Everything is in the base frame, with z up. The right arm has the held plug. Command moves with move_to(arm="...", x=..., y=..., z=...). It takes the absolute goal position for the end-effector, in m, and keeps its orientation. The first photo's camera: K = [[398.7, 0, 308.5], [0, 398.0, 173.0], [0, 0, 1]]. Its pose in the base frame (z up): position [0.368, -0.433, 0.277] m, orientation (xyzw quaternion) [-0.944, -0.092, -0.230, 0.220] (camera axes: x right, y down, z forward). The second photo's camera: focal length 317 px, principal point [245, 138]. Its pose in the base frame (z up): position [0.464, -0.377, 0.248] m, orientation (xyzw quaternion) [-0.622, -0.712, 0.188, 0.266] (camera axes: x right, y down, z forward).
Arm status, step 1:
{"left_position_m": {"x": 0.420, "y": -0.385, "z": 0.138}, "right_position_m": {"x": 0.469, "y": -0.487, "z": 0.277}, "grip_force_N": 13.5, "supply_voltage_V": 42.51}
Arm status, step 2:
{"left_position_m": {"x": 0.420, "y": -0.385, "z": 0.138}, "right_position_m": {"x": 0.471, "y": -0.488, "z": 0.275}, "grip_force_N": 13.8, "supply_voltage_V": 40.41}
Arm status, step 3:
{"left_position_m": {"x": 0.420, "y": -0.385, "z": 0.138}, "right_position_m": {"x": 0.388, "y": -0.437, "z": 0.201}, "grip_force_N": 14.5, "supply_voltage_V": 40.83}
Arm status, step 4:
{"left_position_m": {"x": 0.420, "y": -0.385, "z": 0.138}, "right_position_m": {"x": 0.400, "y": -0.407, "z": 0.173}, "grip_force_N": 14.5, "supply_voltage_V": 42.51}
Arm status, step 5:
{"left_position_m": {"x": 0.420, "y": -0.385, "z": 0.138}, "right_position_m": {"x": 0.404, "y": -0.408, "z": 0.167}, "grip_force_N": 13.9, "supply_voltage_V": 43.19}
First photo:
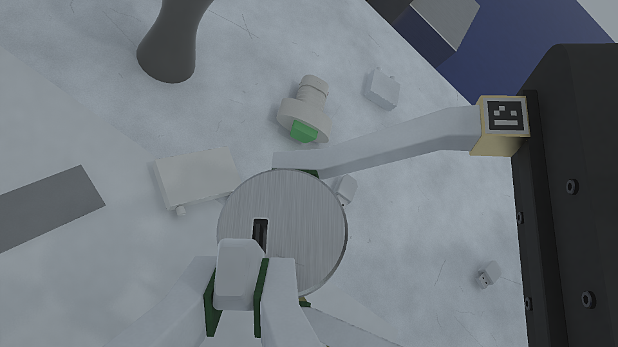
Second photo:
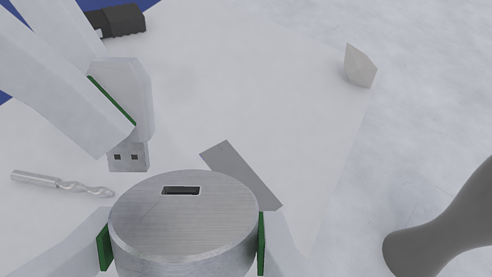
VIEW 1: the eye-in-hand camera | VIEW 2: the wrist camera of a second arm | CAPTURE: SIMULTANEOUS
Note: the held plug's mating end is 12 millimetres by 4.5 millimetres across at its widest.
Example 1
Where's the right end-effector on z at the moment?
0.167

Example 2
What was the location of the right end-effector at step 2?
{"x": 0.471, "y": -0.488, "z": 0.275}
